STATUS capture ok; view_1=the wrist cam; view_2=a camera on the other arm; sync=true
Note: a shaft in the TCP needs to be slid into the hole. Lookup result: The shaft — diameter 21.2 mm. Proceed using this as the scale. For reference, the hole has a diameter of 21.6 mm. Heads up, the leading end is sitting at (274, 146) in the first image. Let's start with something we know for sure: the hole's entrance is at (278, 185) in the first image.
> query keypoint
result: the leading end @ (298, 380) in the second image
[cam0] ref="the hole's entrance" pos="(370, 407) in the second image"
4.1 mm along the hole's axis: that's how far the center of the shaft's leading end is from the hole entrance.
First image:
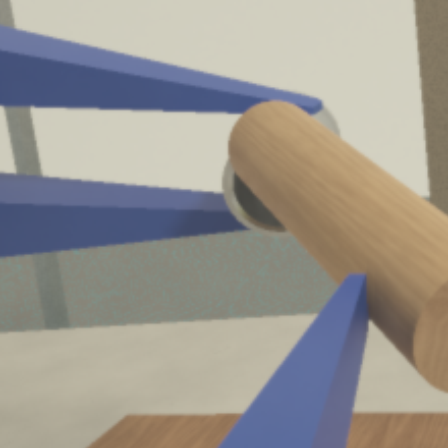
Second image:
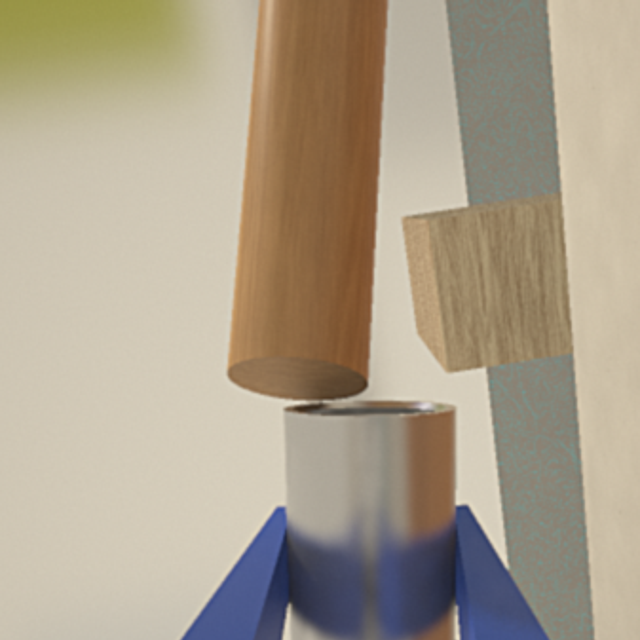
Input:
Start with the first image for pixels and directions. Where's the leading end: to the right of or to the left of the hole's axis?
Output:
left
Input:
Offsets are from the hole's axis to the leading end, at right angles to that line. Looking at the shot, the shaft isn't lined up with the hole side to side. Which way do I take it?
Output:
Right
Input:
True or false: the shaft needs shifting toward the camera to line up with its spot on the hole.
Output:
False
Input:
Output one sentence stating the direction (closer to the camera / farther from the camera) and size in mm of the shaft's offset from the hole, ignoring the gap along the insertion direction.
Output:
The shaft is 10.3 mm closer to the camera.
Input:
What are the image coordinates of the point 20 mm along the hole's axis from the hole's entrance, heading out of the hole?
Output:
(272, 213)
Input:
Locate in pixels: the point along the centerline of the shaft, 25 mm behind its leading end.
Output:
(311, 179)
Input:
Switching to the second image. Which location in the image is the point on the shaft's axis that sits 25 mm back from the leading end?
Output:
(308, 228)
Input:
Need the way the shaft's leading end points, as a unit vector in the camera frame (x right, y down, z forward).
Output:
[-0.04, 0.98, -0.20]
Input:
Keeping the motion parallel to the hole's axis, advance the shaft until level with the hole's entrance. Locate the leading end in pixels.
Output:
(299, 407)
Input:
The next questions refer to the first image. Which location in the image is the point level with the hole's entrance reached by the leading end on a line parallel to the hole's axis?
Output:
(275, 141)
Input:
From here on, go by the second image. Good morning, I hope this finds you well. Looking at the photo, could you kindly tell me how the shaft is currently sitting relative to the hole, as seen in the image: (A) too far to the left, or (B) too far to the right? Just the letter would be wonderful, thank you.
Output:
A
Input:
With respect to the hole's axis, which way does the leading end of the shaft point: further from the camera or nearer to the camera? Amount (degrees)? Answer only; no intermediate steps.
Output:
nearer, 21°
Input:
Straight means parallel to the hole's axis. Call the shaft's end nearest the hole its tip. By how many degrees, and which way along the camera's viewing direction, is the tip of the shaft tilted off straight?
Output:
21° toward the camera
